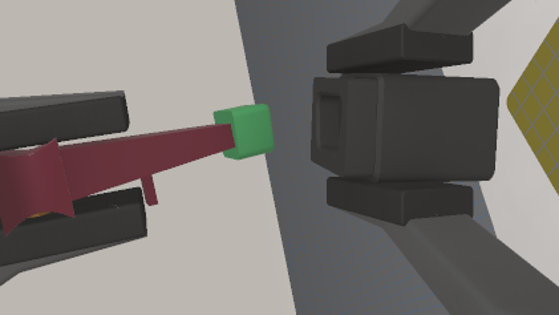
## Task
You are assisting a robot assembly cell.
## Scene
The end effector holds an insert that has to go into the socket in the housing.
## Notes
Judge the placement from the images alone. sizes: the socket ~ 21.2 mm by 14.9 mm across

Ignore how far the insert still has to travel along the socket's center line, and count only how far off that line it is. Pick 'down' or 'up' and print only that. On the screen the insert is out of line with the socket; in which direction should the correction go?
up

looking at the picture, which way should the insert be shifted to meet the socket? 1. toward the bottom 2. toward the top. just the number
2

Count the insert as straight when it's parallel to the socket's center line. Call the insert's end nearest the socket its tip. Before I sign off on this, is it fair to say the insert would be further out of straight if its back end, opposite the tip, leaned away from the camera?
No

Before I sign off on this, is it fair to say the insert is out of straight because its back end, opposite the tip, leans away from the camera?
No

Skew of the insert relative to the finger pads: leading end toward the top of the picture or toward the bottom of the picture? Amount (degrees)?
2° up

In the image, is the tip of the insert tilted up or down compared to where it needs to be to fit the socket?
up

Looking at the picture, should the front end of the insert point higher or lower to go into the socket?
lower

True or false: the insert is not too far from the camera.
False

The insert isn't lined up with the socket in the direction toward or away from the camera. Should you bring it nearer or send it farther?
Nearer

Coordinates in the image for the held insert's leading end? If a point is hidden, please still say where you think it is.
[261, 127]

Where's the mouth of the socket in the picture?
[327, 123]

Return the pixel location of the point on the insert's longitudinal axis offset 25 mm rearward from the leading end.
[165, 148]

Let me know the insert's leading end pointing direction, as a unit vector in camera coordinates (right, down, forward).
[0.87, -0.21, 0.44]

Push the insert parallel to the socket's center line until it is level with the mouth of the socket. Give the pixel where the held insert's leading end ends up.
[321, 127]
